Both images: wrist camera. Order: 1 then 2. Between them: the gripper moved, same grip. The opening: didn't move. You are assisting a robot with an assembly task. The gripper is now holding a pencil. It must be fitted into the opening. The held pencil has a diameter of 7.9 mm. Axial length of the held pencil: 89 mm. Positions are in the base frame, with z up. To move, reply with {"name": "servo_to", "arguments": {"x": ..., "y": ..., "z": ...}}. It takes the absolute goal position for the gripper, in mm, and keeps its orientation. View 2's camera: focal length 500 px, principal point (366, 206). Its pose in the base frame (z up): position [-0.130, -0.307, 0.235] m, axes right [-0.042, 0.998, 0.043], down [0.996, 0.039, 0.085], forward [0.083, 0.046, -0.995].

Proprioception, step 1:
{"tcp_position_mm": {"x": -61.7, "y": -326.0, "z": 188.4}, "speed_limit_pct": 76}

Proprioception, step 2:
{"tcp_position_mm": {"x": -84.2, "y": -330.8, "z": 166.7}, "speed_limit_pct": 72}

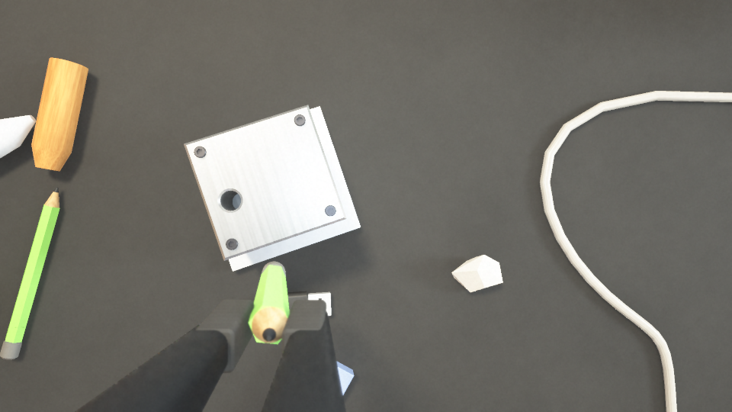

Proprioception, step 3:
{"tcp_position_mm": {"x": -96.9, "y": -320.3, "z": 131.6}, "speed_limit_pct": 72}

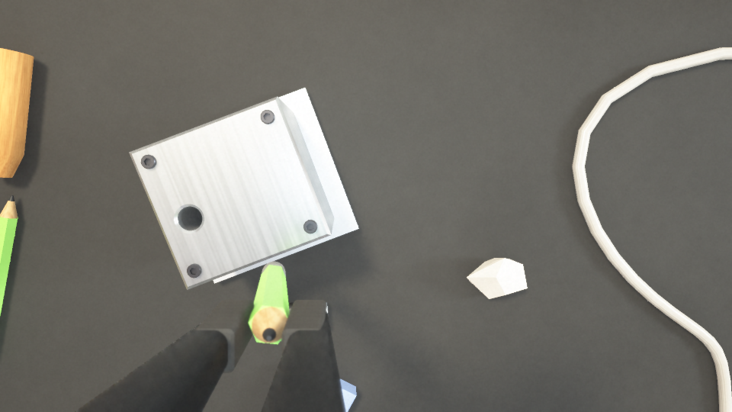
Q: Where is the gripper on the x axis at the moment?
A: -96.9

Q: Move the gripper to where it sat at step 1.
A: {"name": "servo_to", "arguments": {"x": -61.7, "y": -326.0, "z": 188.4}}

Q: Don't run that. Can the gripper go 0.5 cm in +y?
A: {"name": "servo_to", "arguments": {"x": -96.9, "y": -315.3, "z": 131.6}}

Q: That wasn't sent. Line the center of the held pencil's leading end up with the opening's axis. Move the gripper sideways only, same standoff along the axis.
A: {"name": "servo_to", "arguments": {"x": -114.2, "y": -349.7, "z": 131.6}}
